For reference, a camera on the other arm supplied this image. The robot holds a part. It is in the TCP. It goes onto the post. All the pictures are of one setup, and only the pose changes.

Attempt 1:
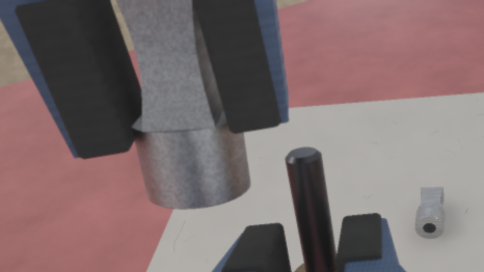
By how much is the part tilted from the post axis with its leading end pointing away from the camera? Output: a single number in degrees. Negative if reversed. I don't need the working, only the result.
-2.5

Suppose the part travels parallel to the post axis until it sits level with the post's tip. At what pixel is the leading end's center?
(201, 194)

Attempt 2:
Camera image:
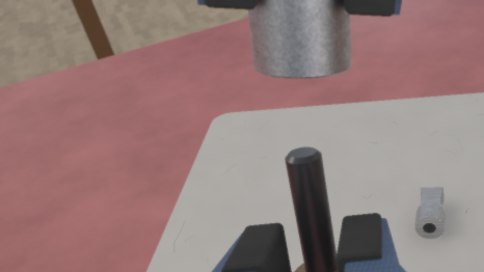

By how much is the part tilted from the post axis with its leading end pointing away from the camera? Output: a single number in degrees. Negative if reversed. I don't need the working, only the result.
-1.4

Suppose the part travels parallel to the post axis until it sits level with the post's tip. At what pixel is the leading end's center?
(316, 151)

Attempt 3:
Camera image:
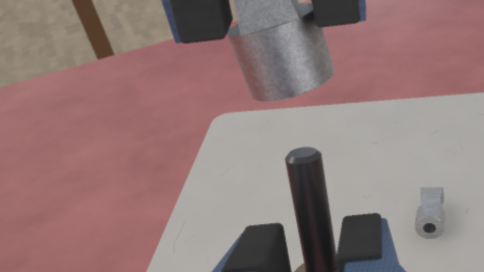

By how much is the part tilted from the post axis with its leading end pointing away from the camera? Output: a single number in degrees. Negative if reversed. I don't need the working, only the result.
1.0

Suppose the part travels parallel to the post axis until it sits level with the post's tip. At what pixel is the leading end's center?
(301, 134)

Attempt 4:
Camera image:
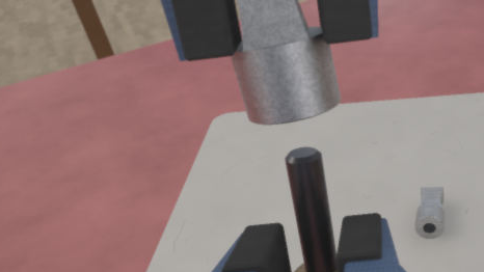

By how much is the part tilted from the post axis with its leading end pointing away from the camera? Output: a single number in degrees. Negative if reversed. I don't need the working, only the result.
-3.3

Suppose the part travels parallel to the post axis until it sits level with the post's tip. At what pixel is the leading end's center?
(302, 154)

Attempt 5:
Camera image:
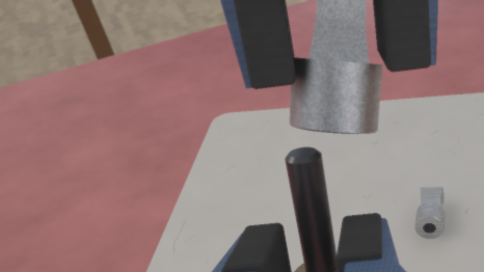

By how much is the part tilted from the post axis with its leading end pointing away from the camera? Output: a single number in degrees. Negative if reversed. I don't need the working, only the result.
-12.3

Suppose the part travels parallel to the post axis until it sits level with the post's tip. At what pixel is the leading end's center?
(335, 140)

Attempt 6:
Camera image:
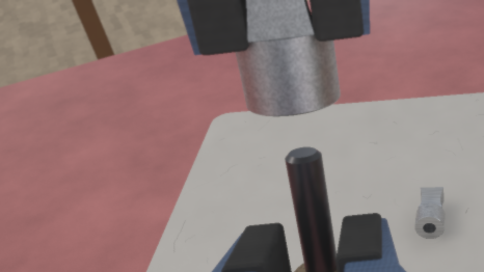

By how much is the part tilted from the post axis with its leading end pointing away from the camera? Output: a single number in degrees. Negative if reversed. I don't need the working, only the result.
0.0

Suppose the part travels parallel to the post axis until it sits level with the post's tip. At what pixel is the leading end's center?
(302, 152)

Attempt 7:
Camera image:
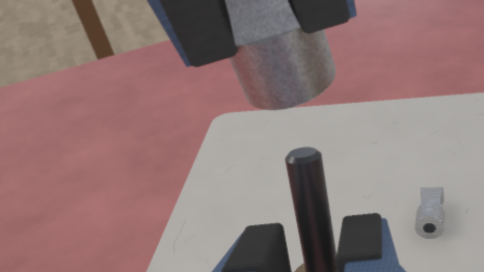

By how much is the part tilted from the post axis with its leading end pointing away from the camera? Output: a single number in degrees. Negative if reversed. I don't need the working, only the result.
13.4

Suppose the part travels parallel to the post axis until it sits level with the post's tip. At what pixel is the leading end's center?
(302, 150)

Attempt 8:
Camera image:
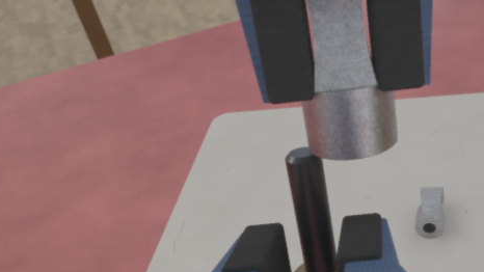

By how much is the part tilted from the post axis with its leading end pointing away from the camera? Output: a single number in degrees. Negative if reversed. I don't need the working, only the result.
0.0

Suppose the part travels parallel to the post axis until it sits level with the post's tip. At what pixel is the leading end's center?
(353, 146)
